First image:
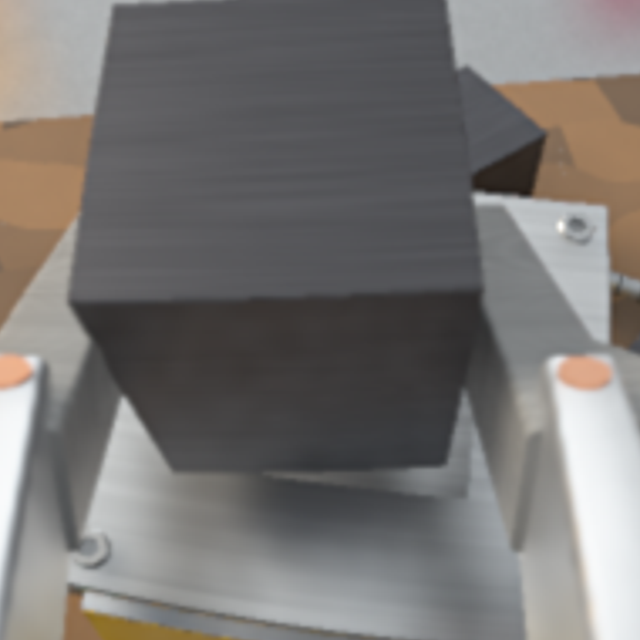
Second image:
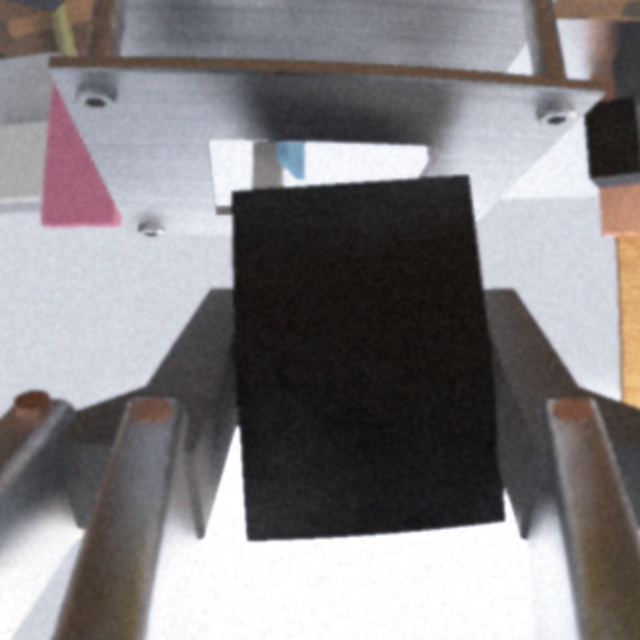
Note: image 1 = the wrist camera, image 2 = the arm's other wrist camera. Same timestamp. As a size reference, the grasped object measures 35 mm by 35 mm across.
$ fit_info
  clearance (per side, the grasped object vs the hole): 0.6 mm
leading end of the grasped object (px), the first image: [308, 350]
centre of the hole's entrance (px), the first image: [351, 363]
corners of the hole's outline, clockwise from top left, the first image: [249, 241], [485, 268], [467, 499], [200, 464]
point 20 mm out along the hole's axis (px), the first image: [353, 298]
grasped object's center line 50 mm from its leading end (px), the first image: [274, 128]
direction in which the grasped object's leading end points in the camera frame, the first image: [0.07, 0.62, 0.78]
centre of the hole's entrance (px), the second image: [316, 185]
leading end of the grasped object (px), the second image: [352, 219]
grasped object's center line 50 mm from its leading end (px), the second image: [374, 522]
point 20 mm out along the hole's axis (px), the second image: [318, 299]
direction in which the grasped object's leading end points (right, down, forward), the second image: [-0.08, -0.94, 0.32]
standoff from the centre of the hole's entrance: 7 mm
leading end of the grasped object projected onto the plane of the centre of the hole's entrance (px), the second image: [351, 182]
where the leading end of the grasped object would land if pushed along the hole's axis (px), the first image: [309, 369]
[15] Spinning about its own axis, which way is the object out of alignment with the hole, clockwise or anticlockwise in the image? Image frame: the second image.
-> It's out anticlockwise.
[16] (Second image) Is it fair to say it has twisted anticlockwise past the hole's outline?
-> Yes
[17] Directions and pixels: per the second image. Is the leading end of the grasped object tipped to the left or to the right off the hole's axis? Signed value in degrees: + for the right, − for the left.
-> -2.2
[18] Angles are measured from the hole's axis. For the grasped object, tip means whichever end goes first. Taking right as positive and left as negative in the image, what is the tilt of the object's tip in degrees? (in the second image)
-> -2.2°
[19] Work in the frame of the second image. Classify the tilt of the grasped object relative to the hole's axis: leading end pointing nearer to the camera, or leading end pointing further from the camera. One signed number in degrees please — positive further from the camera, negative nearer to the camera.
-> 0.8
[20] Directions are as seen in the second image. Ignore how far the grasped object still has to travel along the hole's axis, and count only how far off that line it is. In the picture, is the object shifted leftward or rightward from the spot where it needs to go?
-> It's shifted rightward.
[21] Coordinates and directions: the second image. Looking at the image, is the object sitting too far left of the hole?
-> No
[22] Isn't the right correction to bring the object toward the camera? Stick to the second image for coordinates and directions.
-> No
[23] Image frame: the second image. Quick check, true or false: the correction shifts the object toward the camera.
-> False
